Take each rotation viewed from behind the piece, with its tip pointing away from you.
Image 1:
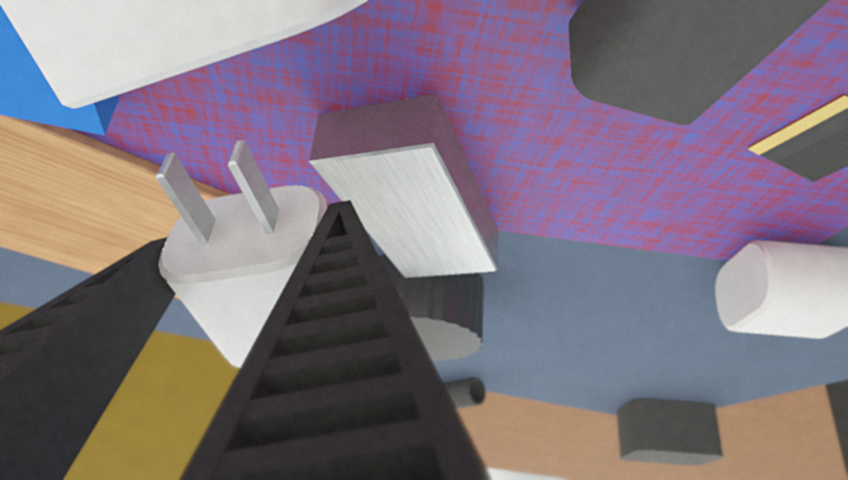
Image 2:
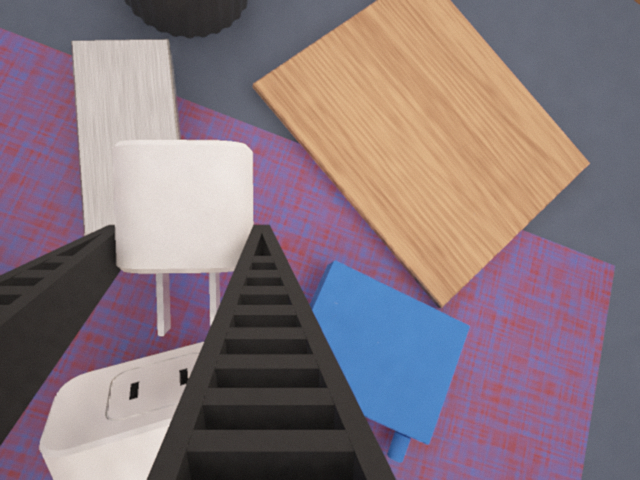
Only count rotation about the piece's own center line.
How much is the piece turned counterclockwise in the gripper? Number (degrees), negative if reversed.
3.9

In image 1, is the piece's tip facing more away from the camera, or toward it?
toward

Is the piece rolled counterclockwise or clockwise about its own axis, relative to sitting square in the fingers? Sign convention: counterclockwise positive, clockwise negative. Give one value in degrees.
3.9
